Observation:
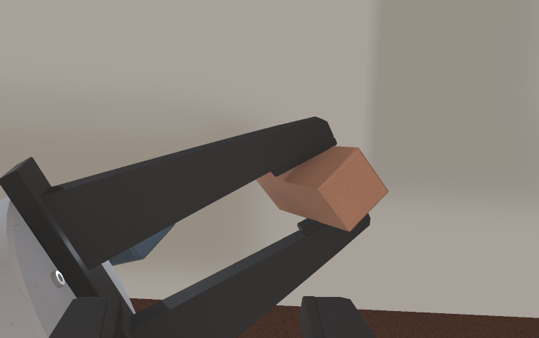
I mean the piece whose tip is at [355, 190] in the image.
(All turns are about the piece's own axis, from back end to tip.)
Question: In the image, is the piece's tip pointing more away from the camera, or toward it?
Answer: Toward

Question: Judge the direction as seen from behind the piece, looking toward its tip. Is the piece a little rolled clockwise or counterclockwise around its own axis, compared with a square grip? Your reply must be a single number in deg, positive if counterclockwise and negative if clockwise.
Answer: -11

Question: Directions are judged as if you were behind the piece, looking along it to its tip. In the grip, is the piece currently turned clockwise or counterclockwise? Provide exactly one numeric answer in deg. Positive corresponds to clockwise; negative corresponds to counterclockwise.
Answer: 11
